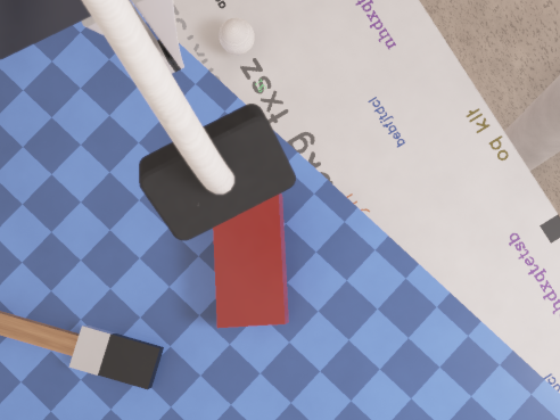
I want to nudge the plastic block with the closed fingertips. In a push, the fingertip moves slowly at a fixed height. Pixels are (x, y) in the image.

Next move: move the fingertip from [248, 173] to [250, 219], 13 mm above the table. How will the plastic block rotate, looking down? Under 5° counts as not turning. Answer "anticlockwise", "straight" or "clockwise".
straight
